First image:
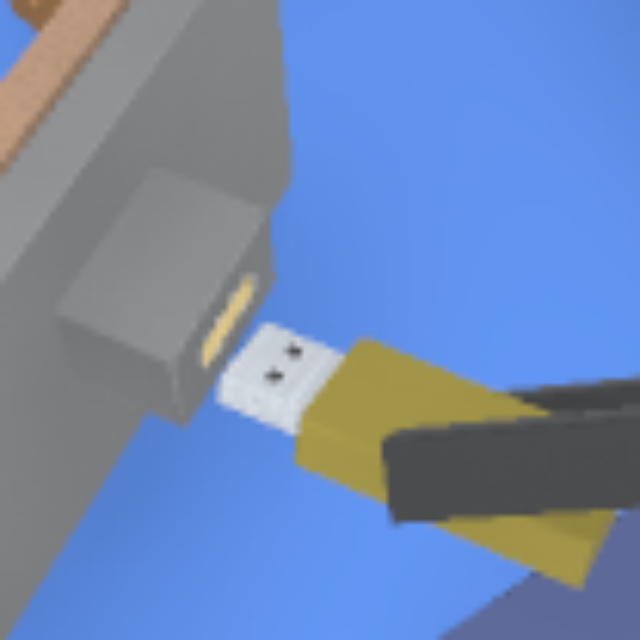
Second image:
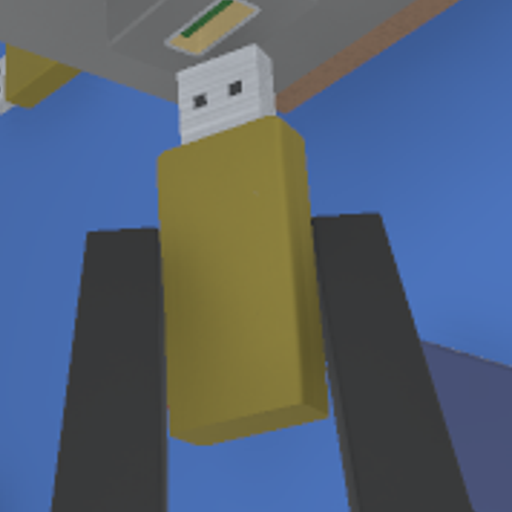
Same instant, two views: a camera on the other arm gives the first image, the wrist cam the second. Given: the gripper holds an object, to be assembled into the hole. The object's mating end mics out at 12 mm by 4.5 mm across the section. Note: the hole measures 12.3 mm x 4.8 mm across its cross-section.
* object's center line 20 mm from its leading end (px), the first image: (386, 422)

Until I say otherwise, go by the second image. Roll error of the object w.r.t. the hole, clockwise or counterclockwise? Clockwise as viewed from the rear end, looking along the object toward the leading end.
clockwise

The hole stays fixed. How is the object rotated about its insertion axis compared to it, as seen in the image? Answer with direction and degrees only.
clockwise 20 degrees
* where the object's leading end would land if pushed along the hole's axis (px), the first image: (220, 351)
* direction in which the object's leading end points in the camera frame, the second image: [-0.09, -0.93, 0.35]
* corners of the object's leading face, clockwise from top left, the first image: (265, 320), (262, 347), (216, 402), (219, 375)
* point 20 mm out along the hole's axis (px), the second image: (221, 165)
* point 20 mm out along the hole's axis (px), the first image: (373, 382)
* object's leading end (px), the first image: (241, 360)
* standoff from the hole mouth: 3 mm

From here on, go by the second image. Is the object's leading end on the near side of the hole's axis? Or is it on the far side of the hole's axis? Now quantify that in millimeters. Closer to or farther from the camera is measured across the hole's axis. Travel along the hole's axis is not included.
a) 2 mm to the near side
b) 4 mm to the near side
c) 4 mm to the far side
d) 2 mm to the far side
c
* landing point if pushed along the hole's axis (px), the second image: (222, 45)
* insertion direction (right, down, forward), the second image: [-0.10, -0.93, 0.35]

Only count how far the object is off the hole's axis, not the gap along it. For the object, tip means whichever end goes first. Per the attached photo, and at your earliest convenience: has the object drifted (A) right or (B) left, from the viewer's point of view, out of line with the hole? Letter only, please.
A

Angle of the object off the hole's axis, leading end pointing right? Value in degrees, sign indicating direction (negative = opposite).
0
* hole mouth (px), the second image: (211, 26)

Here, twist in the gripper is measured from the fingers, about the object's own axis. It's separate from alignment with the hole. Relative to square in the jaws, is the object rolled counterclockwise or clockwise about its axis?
counterclockwise
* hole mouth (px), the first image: (227, 319)
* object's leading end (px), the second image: (223, 64)
